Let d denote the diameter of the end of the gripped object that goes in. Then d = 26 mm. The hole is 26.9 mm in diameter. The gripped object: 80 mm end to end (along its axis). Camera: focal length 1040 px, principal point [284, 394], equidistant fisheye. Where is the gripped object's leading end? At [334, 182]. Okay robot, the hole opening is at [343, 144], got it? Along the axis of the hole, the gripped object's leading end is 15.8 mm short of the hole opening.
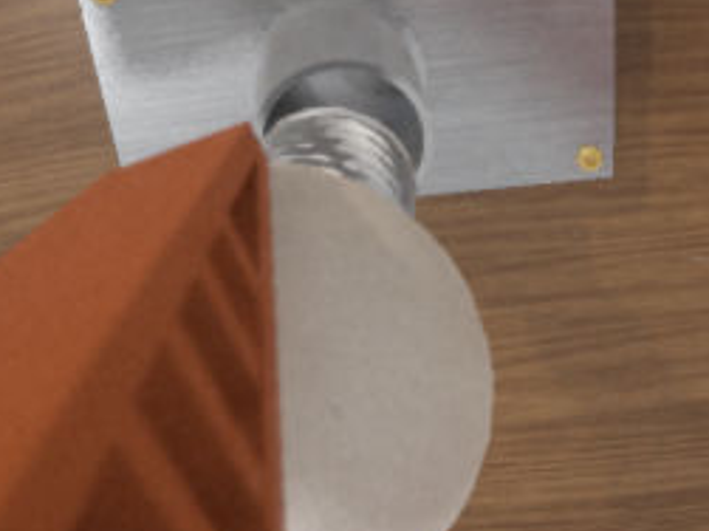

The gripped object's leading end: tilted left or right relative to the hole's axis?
right
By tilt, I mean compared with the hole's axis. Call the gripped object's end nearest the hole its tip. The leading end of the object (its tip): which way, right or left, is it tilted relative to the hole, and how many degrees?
Right, 9.7°
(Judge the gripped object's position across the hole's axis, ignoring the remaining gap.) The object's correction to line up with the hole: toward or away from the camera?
Away
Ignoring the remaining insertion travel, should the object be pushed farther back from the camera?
Yes.
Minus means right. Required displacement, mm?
-2 mm
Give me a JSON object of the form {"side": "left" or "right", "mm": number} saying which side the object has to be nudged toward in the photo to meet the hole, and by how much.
{"side": "right", "mm": 2}
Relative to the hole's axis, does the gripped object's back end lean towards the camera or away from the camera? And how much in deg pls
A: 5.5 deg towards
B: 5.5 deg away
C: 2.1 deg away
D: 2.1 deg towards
A
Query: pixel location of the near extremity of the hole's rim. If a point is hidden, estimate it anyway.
[335, 69]
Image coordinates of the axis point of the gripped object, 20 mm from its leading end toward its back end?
[313, 241]
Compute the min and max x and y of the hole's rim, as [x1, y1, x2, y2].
[261, 69, 424, 214]
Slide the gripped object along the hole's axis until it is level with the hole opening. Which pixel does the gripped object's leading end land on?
[330, 137]
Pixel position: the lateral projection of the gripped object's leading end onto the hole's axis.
[348, 189]
